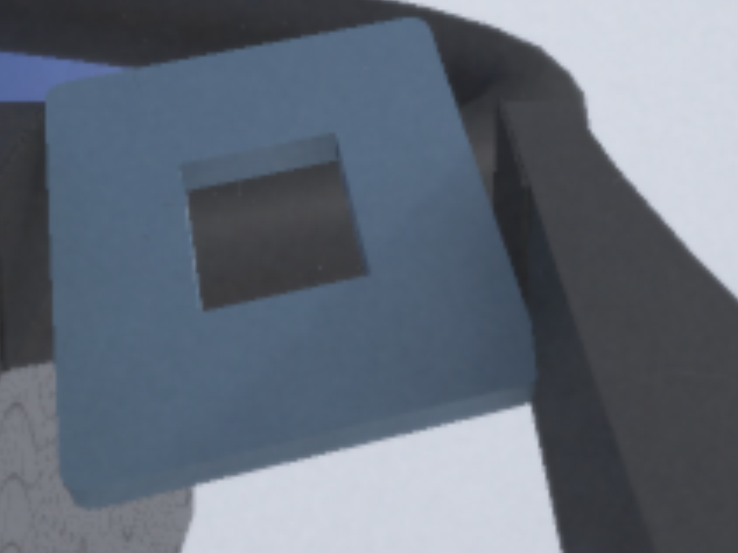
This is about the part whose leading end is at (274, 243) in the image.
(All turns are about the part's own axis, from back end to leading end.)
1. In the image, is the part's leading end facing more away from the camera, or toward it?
away

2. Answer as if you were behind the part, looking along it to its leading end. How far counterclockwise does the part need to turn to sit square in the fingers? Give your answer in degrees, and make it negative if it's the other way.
-13
